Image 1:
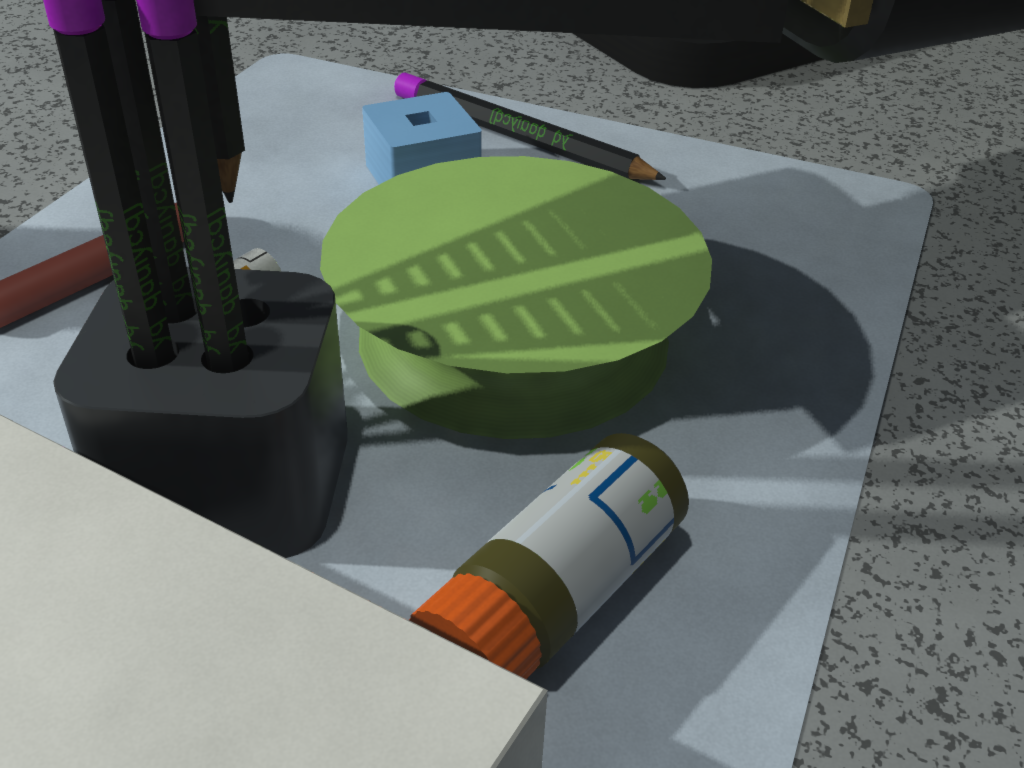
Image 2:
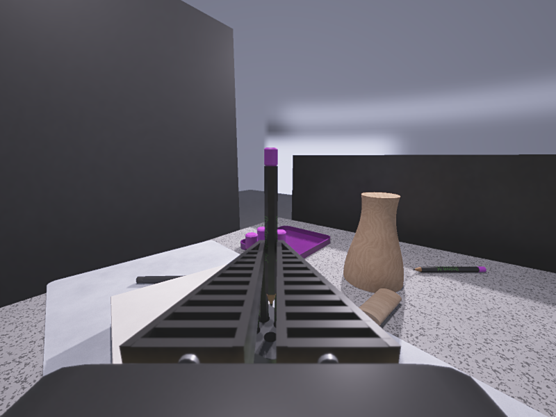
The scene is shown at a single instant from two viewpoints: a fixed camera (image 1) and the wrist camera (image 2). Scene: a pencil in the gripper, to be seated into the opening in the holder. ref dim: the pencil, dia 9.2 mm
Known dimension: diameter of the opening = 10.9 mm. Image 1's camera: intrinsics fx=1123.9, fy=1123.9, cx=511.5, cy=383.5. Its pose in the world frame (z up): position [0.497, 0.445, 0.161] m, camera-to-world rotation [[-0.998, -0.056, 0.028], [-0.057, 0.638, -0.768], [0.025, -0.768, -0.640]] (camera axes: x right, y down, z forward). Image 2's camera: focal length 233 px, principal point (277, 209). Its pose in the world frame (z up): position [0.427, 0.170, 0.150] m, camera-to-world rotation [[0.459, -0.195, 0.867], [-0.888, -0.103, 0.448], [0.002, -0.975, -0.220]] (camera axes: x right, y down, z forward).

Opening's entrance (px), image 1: (245, 312)
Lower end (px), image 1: (230, 201)
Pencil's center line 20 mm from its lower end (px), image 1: (216, 112)
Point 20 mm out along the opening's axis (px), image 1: (233, 236)
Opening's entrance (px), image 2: (270, 336)
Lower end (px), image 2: (271, 306)
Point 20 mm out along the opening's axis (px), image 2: (270, 314)
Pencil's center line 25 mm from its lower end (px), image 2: (271, 276)
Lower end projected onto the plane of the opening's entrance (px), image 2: (271, 337)
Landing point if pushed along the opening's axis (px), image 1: (247, 310)
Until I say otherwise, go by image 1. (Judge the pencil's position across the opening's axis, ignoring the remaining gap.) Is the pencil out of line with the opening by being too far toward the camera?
No
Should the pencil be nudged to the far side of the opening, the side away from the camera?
No
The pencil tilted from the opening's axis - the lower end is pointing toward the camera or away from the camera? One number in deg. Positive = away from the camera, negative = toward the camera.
0
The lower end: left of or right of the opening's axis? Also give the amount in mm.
0.5 mm right
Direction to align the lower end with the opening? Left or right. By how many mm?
0.5 mm left
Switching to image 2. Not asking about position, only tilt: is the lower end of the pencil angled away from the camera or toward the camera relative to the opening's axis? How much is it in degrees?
0 deg
